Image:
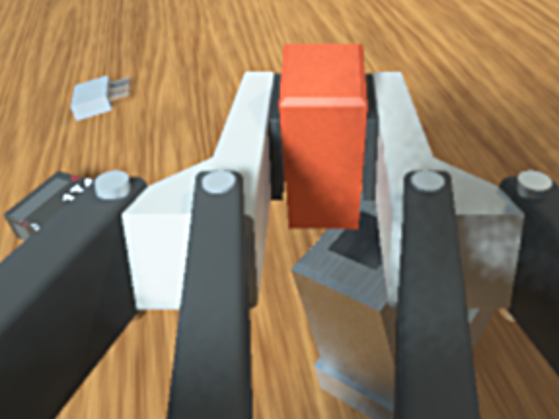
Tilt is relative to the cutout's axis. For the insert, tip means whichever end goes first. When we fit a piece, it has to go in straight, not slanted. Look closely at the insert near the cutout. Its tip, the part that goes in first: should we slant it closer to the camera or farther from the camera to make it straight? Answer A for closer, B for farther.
A

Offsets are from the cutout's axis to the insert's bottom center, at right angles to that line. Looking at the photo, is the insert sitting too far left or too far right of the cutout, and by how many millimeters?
Too far left, 8 mm

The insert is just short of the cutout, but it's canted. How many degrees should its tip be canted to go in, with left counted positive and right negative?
-9°

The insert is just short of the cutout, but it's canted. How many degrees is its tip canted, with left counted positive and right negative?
+9°

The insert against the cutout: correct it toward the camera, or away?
away
